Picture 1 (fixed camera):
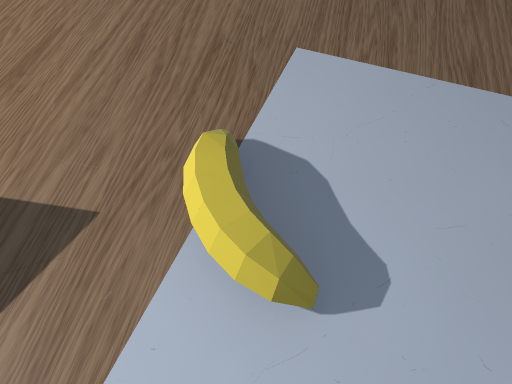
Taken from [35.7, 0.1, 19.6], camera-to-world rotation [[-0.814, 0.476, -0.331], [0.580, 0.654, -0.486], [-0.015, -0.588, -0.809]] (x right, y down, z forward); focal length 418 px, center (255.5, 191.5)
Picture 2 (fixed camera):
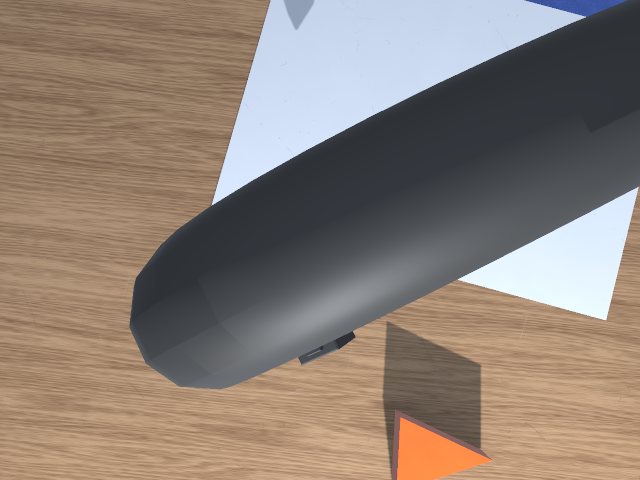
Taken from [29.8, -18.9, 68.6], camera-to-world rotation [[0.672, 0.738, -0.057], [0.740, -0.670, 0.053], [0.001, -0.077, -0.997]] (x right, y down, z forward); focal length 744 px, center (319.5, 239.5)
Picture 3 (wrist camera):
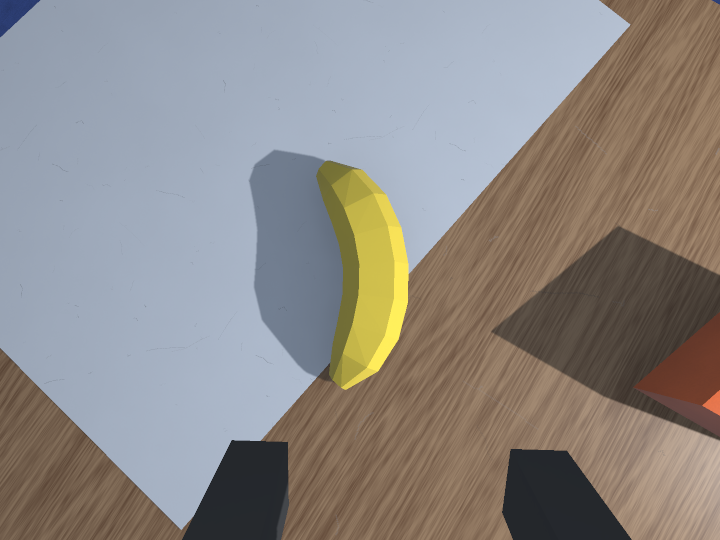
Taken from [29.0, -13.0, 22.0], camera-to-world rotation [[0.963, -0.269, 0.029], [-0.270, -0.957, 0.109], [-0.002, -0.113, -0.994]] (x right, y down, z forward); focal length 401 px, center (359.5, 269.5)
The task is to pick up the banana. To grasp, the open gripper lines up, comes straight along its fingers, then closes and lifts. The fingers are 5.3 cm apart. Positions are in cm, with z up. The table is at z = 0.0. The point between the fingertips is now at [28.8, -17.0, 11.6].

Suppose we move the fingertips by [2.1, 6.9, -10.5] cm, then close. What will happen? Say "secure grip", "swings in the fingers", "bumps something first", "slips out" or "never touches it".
secure grip

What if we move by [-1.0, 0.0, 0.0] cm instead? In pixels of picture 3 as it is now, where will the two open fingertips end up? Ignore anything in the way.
[248, 482] and [464, 489]

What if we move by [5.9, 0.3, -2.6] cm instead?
[482, 376] and [651, 381]

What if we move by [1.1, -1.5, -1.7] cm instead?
[350, 490] and [535, 496]
